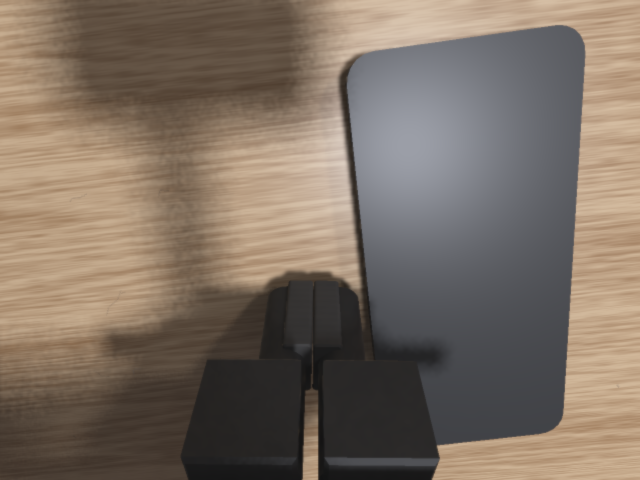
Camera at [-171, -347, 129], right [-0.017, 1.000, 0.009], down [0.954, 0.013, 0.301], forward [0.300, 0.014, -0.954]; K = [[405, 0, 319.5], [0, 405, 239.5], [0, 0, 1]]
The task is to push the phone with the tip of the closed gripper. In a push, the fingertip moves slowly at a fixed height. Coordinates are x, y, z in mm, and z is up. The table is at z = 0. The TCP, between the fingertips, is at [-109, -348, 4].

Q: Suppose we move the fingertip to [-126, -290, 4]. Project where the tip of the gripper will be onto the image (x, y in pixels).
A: [488, 258]

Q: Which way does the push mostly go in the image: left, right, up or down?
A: right

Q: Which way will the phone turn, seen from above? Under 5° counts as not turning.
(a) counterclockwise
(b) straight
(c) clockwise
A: b
